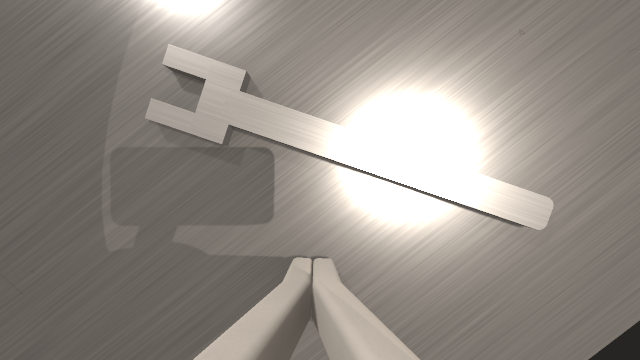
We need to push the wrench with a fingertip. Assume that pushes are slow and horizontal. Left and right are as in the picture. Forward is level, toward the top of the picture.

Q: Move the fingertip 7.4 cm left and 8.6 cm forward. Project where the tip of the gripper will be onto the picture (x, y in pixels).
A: (152, 90)

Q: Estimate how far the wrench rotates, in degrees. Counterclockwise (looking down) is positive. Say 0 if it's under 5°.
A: -10
